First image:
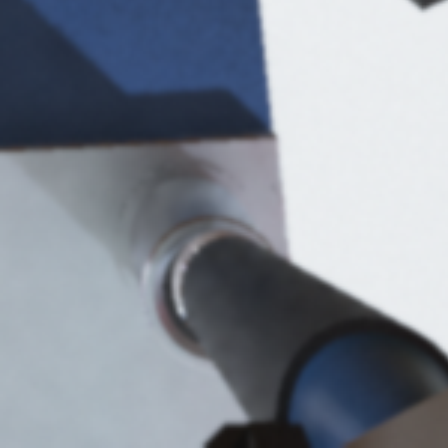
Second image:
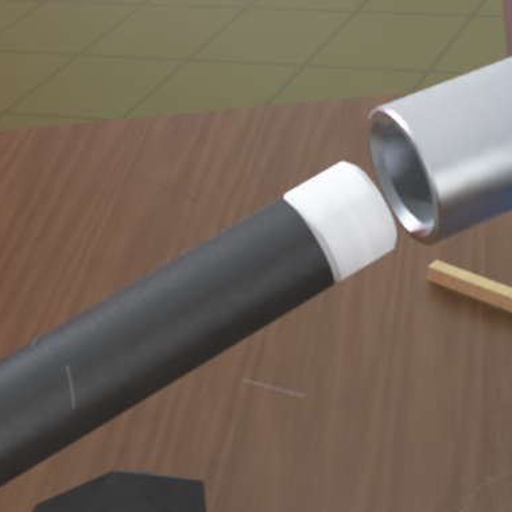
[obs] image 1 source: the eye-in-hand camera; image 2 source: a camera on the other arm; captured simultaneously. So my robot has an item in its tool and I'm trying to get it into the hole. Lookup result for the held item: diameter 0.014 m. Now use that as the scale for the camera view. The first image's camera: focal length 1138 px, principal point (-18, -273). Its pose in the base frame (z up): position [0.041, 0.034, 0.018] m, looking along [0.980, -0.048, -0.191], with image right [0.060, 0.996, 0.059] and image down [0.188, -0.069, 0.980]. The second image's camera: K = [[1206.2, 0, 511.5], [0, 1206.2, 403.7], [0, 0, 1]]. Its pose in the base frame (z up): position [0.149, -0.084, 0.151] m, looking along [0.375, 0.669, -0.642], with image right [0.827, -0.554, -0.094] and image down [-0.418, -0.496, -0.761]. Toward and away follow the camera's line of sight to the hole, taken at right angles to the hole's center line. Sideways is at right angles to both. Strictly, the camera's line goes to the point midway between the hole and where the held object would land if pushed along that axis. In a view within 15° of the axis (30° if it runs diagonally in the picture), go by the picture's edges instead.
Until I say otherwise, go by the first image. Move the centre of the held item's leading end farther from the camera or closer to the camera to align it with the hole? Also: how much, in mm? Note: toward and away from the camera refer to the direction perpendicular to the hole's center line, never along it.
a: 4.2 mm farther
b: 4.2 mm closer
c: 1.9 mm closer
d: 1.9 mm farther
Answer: d
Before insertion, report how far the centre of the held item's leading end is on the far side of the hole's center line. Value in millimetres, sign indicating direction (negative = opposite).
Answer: -1.9
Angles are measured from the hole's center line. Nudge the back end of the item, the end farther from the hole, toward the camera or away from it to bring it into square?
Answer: Away from it
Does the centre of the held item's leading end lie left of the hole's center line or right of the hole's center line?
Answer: Right
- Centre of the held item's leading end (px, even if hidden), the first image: (224, 285)
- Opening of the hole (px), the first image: (216, 294)
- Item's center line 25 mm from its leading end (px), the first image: (252, 311)
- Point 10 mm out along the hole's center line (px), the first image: (226, 317)
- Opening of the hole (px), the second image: (401, 178)
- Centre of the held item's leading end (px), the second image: (372, 203)
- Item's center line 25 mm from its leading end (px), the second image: (219, 293)
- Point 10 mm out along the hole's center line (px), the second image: (338, 203)
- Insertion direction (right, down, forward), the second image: [0.83, -0.42, 0.37]
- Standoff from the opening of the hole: 4.7 mm
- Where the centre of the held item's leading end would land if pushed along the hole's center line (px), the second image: (401, 191)
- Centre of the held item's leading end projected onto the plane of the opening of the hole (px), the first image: (219, 275)
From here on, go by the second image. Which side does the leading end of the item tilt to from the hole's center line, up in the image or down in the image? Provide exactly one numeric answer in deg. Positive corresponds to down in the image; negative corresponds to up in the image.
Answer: -8
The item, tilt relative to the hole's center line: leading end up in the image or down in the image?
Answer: Up
